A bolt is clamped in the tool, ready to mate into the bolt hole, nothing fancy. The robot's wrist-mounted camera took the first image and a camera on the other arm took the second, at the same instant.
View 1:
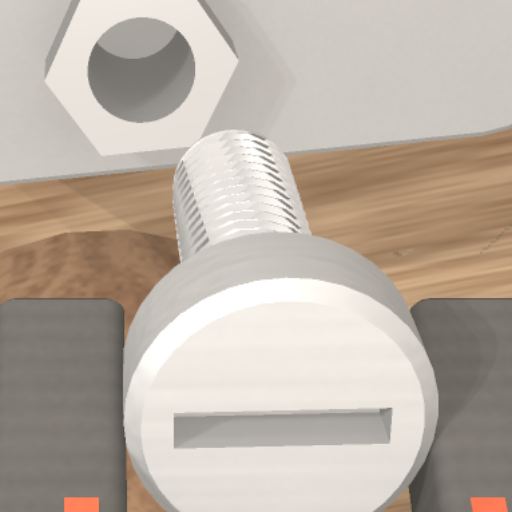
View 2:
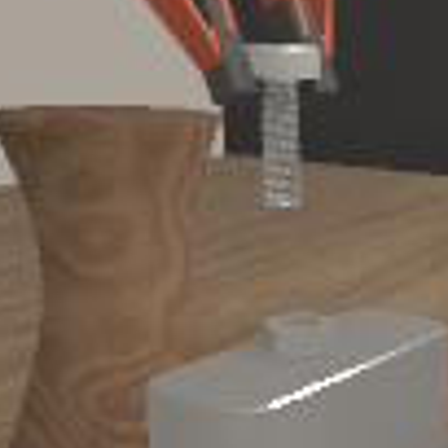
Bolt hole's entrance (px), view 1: [141, 70]
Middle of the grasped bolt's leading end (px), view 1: [231, 183]
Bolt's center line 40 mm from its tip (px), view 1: [273, 383]
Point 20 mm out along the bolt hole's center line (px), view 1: [149, 126]
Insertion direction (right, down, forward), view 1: [-0.01, -0.49, 0.87]
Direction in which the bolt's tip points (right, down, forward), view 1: [0.00, -0.50, 0.87]
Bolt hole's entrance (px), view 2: [299, 322]
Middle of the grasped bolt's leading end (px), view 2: [281, 204]
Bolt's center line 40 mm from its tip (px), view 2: [280, 68]
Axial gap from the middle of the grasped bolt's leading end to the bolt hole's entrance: 3.86 cm
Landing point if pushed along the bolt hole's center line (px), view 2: [283, 327]
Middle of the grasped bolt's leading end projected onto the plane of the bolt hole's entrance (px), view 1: [201, 65]

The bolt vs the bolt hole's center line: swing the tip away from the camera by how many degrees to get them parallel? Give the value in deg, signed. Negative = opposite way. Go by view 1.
0.4

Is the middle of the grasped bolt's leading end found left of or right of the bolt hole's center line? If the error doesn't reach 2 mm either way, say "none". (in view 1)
Right

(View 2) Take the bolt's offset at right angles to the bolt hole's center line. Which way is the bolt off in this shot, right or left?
It's off to the left.

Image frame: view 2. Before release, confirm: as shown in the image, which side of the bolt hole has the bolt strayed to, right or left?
Left
